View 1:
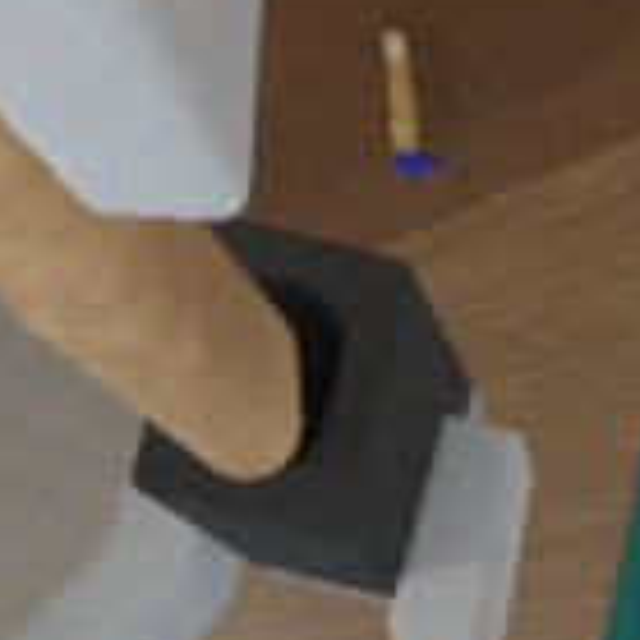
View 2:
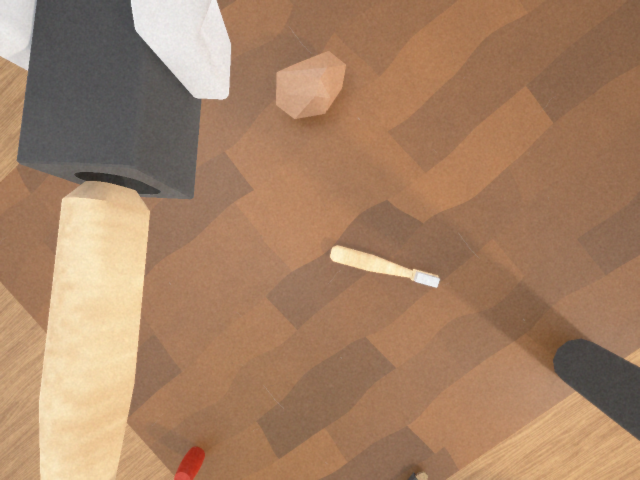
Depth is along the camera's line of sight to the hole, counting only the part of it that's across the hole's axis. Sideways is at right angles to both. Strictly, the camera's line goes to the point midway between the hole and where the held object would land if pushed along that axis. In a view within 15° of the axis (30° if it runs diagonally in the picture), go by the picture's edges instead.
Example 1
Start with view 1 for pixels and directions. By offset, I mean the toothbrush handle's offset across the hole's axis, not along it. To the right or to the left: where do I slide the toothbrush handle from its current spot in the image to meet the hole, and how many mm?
To the right, 0.9 mm
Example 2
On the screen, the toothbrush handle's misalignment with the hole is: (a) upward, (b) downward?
(b) downward
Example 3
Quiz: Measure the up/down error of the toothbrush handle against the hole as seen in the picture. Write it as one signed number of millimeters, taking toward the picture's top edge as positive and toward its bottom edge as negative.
-3.2 mm
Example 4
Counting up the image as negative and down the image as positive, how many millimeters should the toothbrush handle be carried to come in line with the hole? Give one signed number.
-3.2 mm
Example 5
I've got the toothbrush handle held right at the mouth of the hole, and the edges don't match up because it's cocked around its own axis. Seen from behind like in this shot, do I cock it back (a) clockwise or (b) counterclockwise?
a
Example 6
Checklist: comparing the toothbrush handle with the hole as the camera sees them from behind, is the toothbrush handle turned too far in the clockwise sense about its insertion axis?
No
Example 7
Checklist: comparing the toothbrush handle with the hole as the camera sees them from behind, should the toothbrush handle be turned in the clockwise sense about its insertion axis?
Yes
